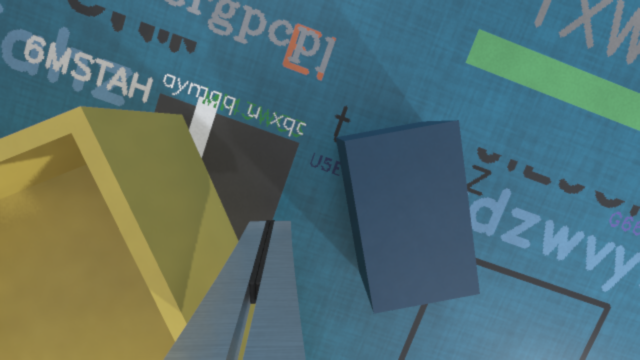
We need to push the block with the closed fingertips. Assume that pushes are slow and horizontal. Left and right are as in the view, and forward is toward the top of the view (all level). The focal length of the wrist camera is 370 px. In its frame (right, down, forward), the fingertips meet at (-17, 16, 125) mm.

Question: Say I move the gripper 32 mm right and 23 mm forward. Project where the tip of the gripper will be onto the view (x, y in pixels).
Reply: (366, 158)

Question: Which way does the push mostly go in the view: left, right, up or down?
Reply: right

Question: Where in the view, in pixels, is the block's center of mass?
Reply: (400, 207)

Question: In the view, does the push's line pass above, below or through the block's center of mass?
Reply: Above it

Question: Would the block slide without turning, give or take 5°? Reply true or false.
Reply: false

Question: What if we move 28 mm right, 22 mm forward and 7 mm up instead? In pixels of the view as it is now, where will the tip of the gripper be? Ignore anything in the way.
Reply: (358, 164)
